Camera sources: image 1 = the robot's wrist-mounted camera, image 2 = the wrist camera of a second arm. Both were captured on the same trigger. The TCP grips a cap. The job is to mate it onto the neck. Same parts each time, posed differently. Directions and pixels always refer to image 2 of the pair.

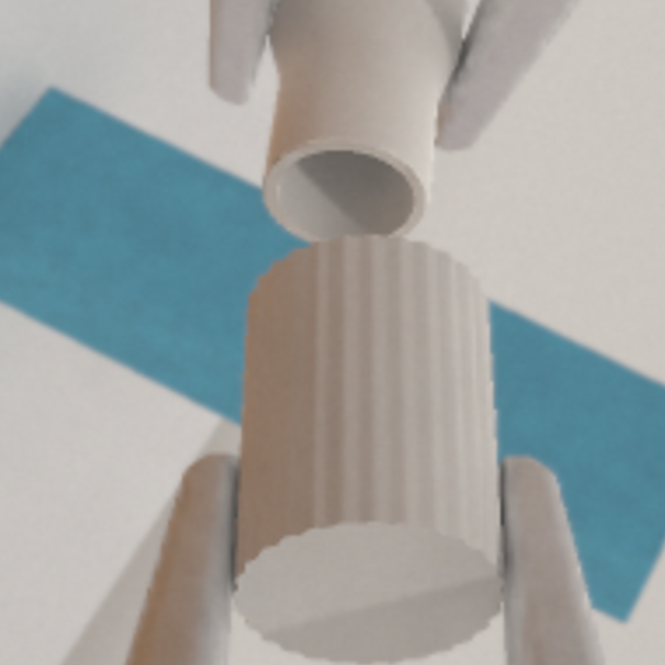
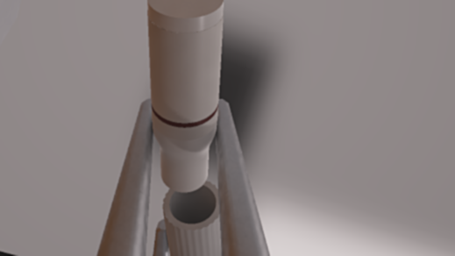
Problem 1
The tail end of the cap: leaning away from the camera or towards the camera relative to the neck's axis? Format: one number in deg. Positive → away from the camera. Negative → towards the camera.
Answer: -1

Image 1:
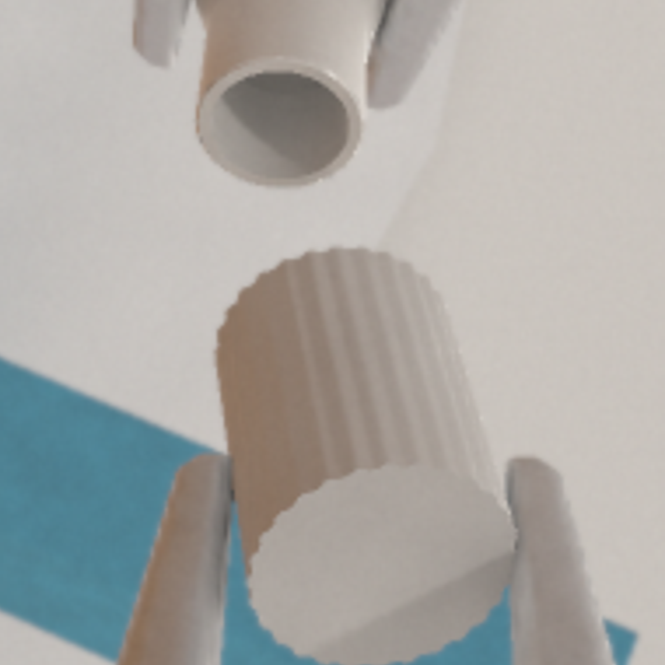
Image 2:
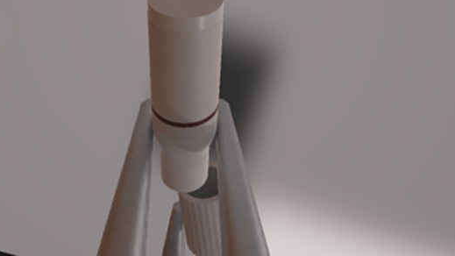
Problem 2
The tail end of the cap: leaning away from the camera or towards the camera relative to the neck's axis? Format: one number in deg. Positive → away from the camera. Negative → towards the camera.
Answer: -9
